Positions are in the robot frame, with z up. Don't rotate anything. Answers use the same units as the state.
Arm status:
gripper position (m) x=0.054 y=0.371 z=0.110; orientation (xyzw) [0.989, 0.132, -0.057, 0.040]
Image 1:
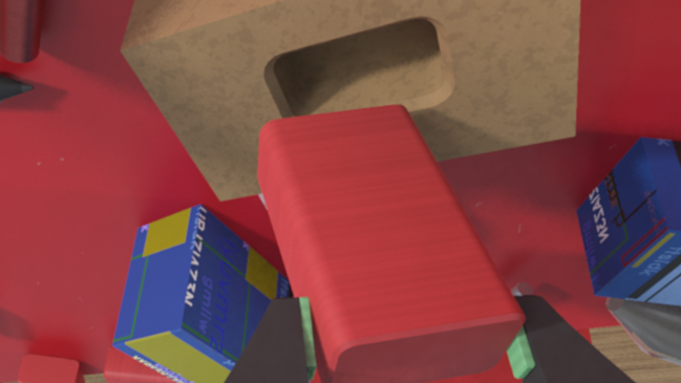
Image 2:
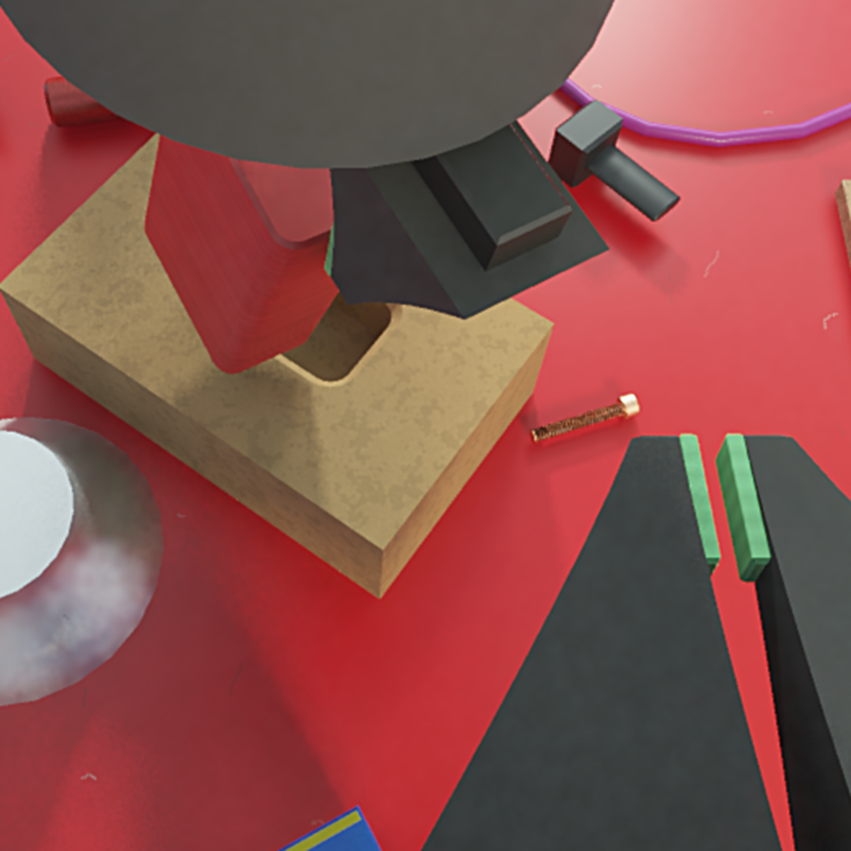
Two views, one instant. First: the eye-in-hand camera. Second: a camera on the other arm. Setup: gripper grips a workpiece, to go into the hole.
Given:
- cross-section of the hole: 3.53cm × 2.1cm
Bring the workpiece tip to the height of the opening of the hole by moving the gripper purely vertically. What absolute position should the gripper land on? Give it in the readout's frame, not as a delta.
x=0.054 y=0.371 z=0.101

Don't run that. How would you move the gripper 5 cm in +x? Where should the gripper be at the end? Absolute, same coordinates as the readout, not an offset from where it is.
x=0.104 y=0.371 z=0.110
